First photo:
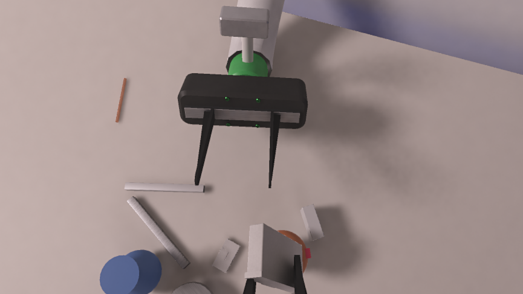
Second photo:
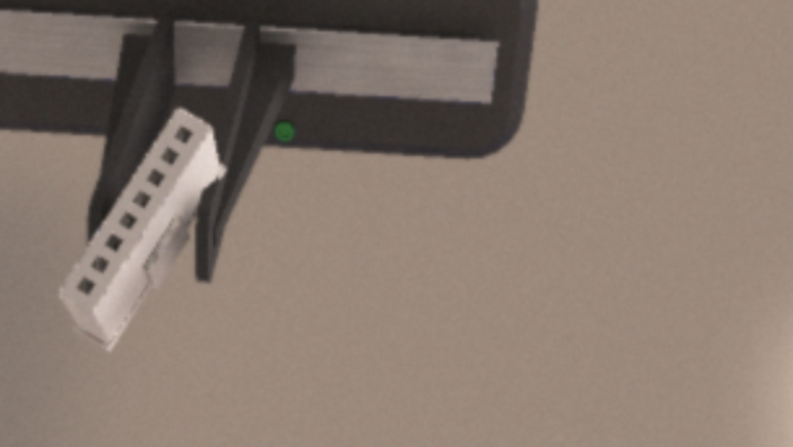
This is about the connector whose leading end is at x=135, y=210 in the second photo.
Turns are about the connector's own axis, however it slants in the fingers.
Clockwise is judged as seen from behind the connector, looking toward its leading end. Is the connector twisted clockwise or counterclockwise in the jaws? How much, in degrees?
counterclockwise, 28.4 deg
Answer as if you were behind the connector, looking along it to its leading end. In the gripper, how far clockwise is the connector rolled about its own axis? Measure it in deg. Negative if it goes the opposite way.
-28.4
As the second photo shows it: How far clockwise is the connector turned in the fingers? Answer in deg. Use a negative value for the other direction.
28.4
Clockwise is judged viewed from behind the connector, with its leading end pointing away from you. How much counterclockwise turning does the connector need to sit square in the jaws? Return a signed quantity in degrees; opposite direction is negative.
-28.4
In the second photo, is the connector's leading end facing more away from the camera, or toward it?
toward
